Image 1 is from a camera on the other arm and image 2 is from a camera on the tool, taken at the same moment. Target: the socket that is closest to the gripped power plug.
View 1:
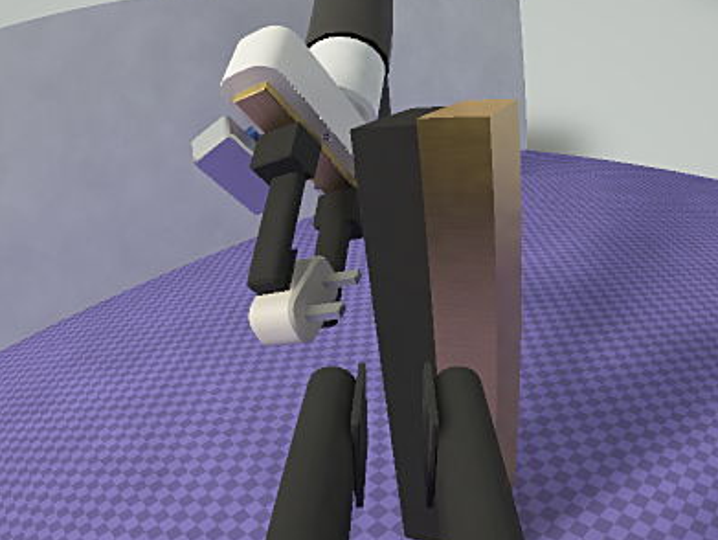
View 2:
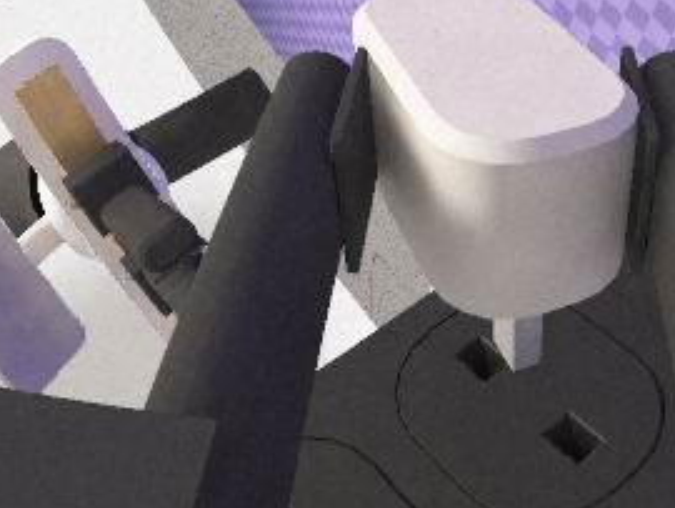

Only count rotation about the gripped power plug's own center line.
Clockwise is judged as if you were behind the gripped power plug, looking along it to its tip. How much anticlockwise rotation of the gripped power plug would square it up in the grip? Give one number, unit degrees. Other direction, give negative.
-24

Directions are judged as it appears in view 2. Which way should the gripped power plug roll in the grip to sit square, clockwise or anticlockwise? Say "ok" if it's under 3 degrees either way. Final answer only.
Clockwise

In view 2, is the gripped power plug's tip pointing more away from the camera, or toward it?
Away
